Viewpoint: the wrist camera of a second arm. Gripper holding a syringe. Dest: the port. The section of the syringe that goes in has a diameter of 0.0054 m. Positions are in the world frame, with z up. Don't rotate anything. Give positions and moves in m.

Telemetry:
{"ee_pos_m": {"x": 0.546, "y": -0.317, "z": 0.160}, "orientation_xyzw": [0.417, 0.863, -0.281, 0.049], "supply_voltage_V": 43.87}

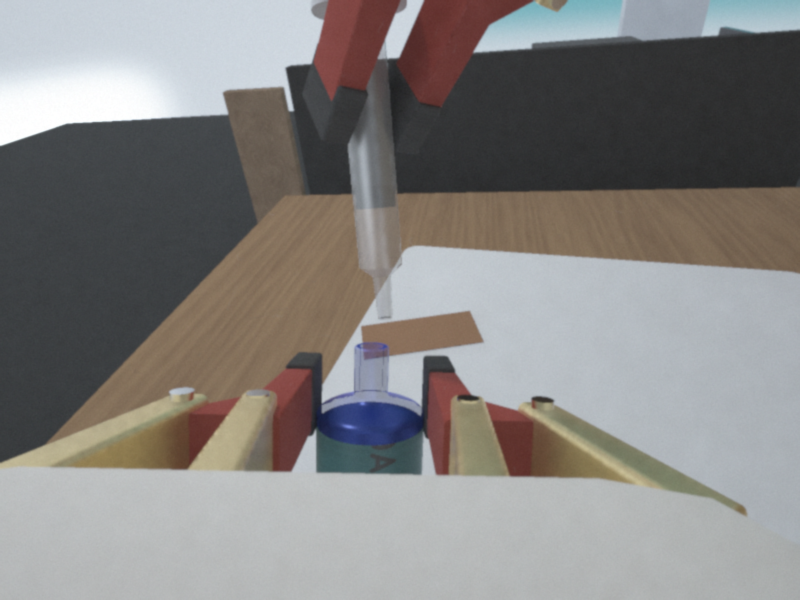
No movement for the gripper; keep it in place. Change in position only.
{"x": 0.000, "y": 0.000, "z": 0.000}
